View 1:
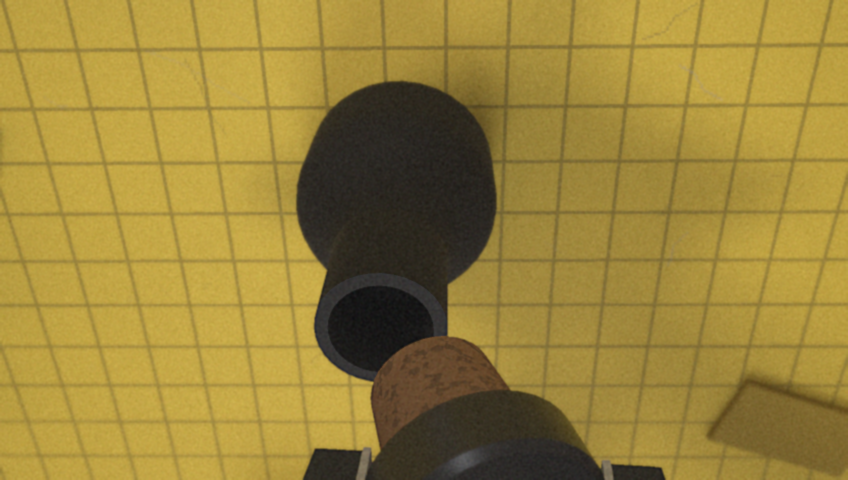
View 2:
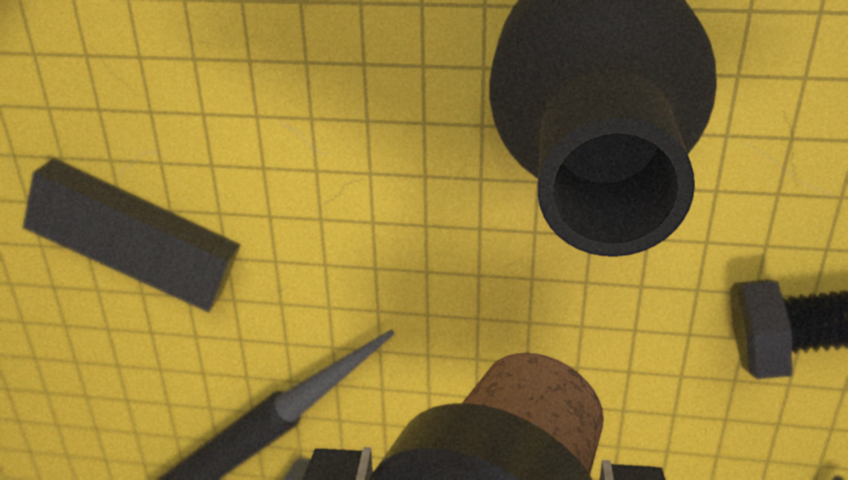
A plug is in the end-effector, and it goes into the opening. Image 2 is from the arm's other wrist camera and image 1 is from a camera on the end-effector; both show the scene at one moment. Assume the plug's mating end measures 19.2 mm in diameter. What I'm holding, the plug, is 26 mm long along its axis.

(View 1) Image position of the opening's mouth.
[380, 330]

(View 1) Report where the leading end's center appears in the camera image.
[432, 388]

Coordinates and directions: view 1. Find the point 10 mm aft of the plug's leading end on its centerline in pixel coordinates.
[454, 438]

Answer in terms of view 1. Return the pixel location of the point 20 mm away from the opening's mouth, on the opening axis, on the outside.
[371, 402]

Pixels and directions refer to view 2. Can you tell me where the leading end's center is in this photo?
[541, 405]

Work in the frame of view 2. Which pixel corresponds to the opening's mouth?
[614, 190]

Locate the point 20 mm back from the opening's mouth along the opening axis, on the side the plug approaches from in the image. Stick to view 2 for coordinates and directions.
[623, 250]

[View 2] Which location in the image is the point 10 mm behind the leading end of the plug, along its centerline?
[516, 454]

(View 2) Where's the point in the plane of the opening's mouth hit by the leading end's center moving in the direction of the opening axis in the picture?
[545, 270]

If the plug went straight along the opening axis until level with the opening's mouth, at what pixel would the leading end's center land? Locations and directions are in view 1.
[435, 256]

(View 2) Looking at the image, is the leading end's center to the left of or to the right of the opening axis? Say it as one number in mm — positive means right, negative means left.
-12.3

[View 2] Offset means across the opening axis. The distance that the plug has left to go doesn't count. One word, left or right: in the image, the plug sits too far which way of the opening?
left

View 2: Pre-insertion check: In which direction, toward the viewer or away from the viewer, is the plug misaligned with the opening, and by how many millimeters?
Away from the viewer, 14.8 mm

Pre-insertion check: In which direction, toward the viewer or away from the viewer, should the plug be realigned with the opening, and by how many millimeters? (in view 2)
Toward the viewer, 14.8 mm

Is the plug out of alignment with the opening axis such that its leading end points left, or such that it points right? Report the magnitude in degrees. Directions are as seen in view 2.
Right, 17°

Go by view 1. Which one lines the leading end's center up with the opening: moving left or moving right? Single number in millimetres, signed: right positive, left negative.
-8.9

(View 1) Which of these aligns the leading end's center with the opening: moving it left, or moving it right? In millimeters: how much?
Left, 8.9 mm

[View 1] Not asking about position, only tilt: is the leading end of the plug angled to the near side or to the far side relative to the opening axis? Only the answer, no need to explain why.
Far side

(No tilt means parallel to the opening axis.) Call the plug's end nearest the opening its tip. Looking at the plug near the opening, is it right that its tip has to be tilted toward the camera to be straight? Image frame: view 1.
Yes
